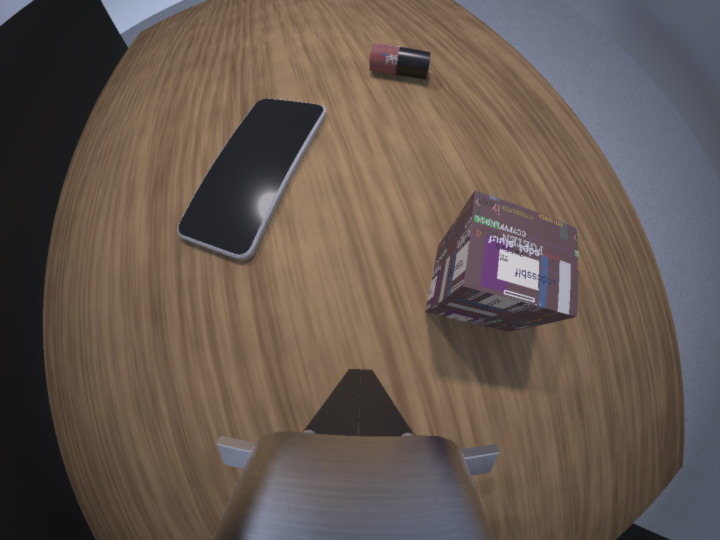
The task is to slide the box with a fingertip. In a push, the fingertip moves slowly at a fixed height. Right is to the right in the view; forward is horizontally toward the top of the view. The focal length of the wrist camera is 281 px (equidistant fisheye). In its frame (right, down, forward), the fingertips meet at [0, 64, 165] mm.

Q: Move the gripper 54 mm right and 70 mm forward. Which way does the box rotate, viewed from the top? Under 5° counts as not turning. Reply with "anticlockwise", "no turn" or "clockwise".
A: clockwise

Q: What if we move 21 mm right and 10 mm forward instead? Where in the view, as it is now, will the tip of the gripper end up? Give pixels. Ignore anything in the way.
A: [394, 357]

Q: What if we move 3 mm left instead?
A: [355, 373]
